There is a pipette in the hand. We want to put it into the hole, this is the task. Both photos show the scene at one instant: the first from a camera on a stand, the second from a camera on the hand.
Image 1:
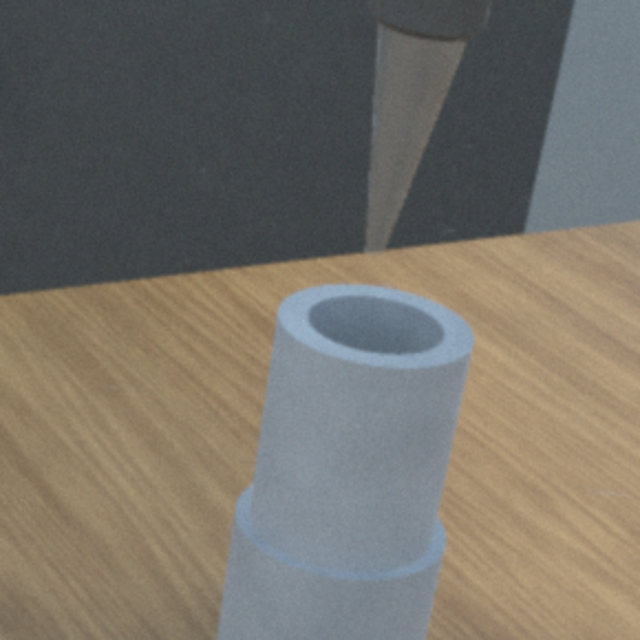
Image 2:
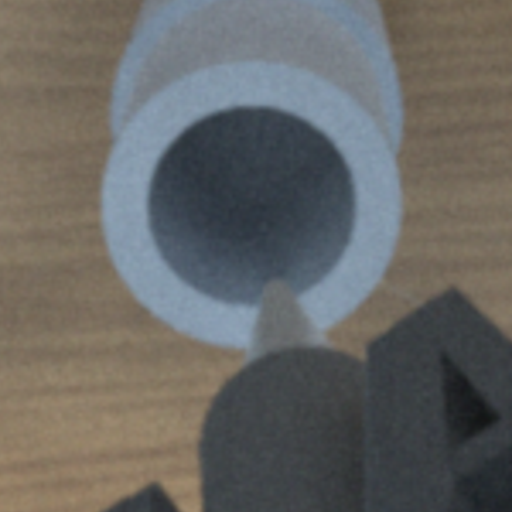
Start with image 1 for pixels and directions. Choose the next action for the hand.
Tilt the pipette's tail end 2 degrees left and 3 degrees away from the camera, pivoting on its tip. Move the pipette 4.1 mm away from the camera. Then push it straight in.
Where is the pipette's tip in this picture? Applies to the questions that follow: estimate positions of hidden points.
(374, 251)
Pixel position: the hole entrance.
(376, 324)
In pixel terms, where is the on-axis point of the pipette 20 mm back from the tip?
(405, 108)
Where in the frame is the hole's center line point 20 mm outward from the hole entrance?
(400, 186)
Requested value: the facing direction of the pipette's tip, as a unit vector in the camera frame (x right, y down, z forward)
[-0.12, 0.82, 0.56]
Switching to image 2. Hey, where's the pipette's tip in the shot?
(276, 292)
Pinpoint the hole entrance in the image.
(252, 206)
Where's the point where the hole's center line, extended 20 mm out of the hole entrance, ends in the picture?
(247, 281)
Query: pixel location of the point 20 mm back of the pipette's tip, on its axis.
(292, 381)
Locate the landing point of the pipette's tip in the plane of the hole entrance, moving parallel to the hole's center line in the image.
(277, 247)
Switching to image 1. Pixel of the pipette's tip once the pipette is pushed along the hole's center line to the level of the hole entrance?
(359, 333)
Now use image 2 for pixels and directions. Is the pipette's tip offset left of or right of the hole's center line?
Right
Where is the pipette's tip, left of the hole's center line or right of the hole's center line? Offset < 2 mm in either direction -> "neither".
Right
